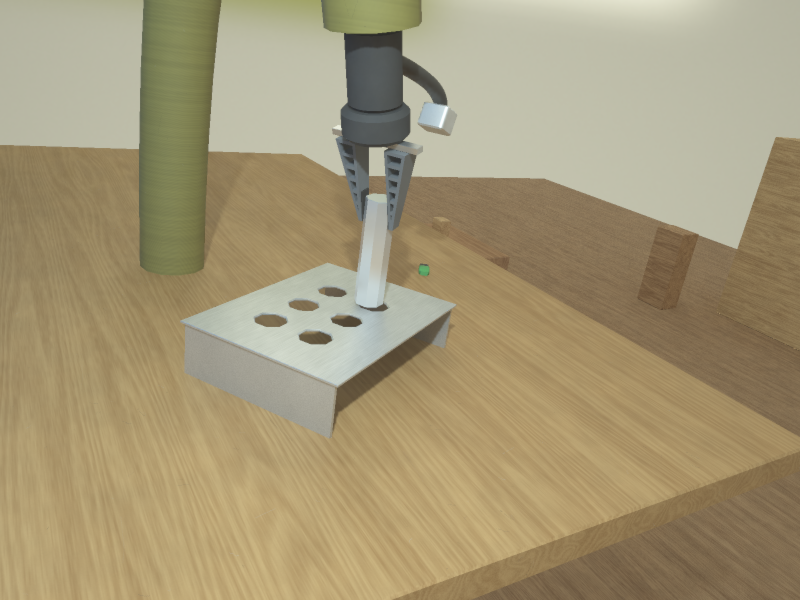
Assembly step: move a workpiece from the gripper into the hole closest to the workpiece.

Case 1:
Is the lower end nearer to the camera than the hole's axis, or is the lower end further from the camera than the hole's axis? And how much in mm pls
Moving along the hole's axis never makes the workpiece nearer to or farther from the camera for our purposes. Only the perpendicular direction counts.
Can't tell exactly from this view: probably between 8 mm nearer and 3 mm further. A closer look or another angle would help.
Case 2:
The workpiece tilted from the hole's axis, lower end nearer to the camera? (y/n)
no
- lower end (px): x=368, y=301
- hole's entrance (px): x=373, y=305
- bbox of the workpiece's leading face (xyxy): [355, 295, 381, 307]
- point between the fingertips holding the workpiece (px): x=378, y=223
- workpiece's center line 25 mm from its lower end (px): x=371, y=278
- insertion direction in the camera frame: [-0.13, 0.92, 0.37]
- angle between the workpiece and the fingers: 12°
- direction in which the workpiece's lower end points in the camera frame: [-0.13, 0.89, 0.43]
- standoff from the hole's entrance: 3 mm
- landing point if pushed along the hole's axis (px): x=368, y=304
